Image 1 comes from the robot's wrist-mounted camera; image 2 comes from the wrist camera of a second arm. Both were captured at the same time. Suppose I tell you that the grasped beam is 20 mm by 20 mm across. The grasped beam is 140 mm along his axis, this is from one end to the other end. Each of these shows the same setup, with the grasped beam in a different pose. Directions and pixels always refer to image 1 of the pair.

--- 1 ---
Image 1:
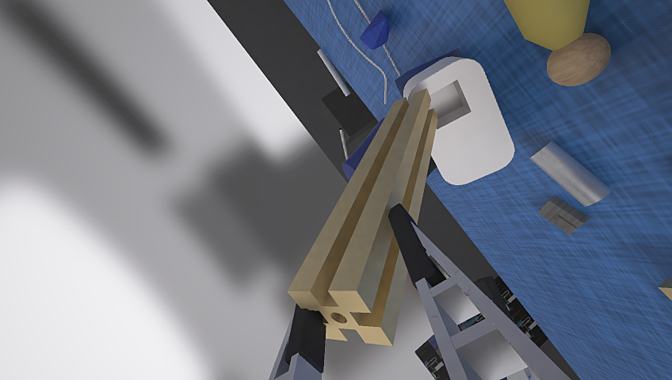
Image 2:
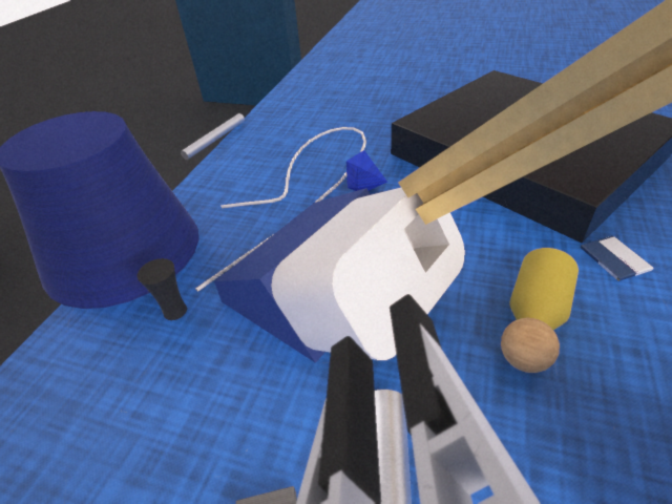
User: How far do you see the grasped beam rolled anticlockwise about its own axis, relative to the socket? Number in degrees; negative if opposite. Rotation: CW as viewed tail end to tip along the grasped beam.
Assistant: -6

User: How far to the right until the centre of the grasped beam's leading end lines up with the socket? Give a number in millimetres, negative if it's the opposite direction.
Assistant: 17.9

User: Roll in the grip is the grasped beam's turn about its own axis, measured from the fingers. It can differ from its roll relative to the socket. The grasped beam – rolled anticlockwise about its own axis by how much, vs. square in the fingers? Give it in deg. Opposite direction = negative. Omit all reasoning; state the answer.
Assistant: -13

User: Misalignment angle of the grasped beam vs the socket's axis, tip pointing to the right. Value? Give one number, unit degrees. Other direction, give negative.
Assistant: 11

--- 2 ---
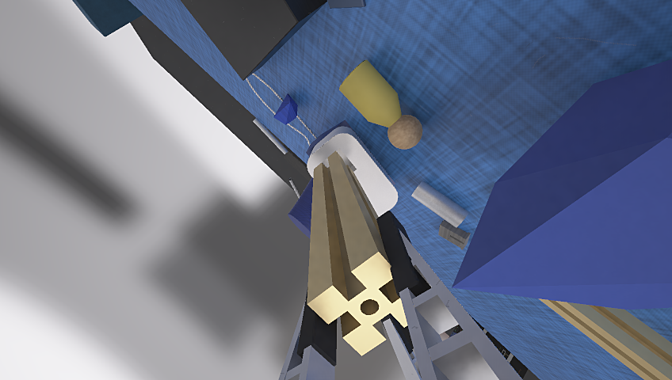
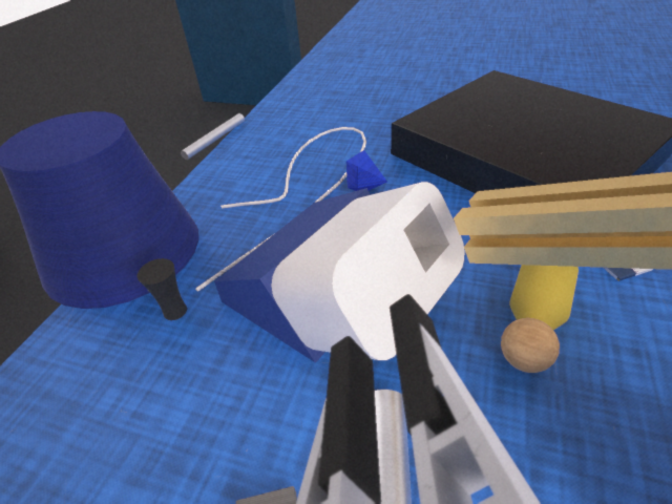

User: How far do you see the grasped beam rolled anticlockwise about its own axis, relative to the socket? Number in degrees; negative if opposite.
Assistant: 0

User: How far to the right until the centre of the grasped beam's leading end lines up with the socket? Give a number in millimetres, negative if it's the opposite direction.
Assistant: 2.5

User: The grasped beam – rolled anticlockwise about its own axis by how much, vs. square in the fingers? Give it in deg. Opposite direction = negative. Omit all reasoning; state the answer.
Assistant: 0

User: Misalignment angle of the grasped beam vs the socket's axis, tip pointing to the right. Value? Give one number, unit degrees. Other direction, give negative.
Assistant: -5

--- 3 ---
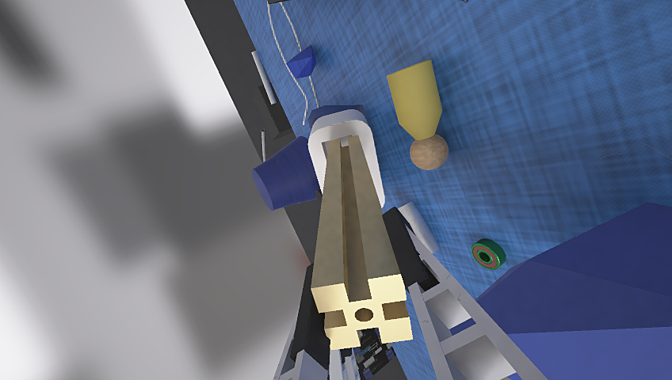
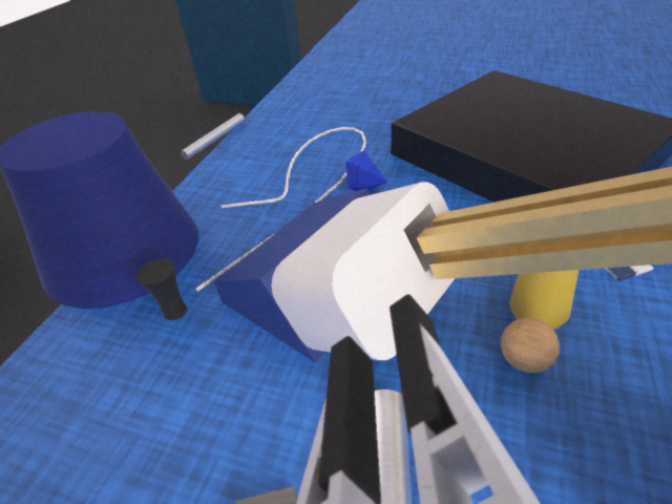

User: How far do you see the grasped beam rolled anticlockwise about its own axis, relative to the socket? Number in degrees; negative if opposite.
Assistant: -2

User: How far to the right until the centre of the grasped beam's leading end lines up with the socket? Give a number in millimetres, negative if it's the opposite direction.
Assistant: -4.7

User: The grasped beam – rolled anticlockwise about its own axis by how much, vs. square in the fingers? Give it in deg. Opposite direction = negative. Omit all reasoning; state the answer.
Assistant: -27

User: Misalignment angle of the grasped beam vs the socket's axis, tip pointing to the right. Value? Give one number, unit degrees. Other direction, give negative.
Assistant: 0

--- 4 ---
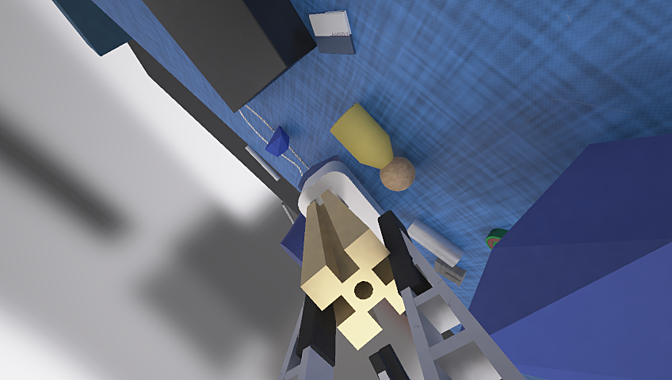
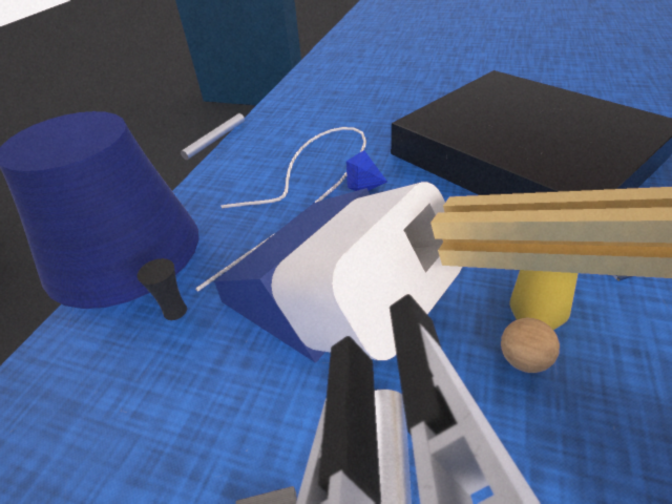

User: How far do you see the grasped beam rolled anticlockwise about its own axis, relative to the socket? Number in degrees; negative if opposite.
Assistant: 0

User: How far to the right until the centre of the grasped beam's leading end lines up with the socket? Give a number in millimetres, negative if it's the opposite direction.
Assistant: 2.0

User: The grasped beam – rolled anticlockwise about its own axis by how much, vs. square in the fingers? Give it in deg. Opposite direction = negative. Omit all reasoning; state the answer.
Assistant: 1

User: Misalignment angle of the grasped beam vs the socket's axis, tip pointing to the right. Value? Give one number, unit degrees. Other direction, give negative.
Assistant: -4

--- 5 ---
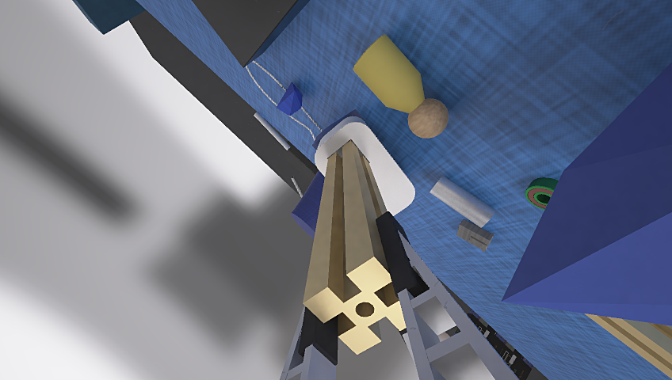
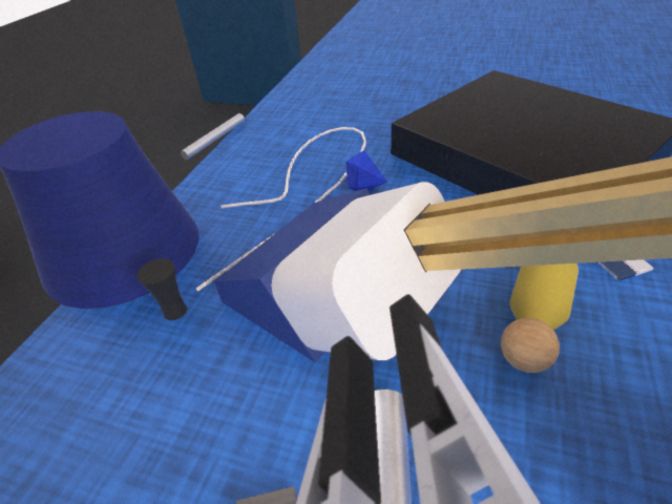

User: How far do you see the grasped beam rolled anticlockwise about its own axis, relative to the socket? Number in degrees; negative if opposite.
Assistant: 0

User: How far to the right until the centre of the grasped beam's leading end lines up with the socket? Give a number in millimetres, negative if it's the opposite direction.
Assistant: 0.0

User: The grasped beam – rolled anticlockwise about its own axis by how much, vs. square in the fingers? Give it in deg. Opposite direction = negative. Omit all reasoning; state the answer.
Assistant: 0

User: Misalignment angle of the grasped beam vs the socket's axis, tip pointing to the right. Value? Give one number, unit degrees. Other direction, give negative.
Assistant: 0
